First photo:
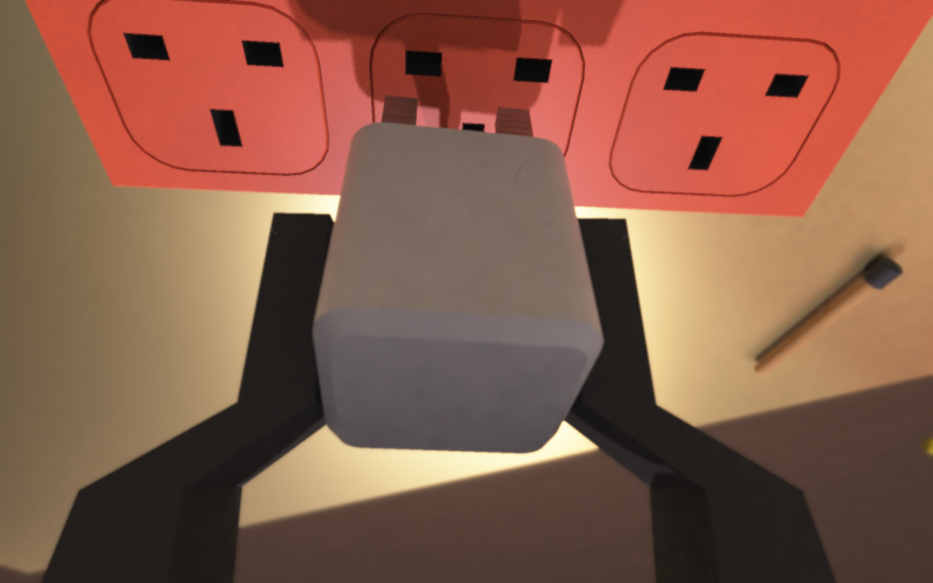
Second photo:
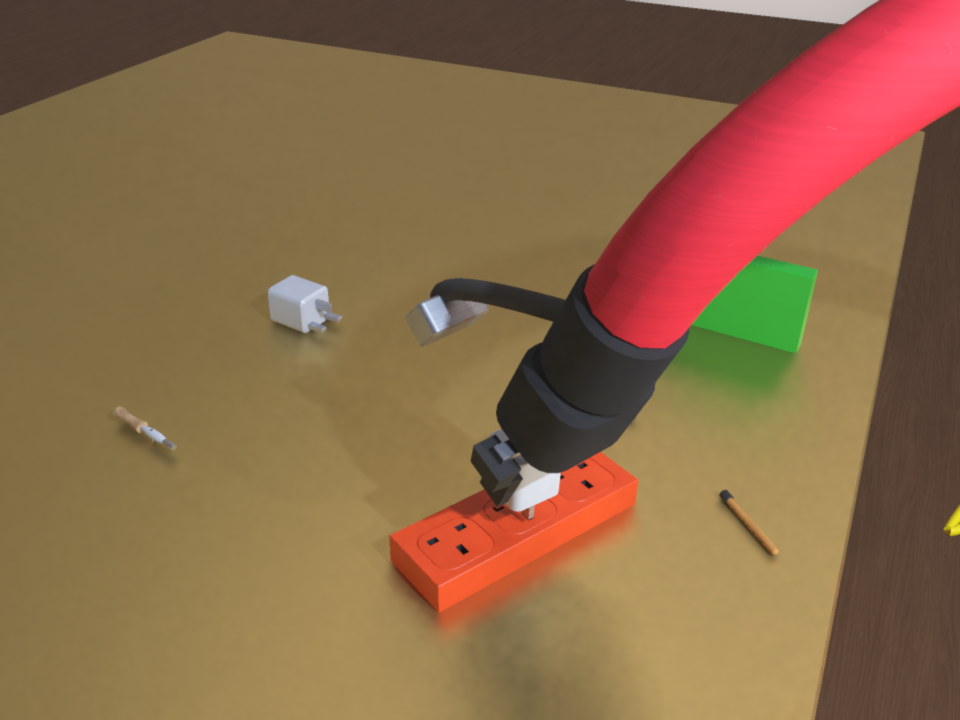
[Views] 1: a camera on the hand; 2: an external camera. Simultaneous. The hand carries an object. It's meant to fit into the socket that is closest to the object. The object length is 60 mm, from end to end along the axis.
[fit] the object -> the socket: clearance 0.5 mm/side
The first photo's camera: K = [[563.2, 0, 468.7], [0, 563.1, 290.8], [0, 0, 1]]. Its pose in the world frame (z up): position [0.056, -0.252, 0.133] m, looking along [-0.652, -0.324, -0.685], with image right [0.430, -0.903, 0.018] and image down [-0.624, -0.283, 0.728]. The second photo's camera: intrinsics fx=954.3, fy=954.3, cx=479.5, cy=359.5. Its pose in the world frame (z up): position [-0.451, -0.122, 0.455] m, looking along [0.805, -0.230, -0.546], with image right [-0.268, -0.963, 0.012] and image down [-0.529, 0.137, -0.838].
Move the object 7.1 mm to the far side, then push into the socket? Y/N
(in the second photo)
No. Twist the object 3.0° counterclockwise, as seen from its tail end. Then make that move, and push it straight in.
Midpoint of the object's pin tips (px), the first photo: (452, 150)
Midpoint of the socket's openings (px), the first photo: (474, 110)
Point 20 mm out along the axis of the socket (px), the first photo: (477, 164)
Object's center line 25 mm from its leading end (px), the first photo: (452, 232)
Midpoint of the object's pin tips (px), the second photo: (520, 508)
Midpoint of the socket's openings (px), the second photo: (520, 509)
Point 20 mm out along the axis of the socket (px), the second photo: (521, 486)
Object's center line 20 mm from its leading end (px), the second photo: (522, 485)
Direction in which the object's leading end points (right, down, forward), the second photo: [-0.04, 0.82, 0.57]
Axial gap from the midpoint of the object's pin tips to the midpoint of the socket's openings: 7.2 mm
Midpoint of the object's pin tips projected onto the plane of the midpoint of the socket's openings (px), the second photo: (520, 516)
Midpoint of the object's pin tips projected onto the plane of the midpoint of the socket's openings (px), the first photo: (452, 132)
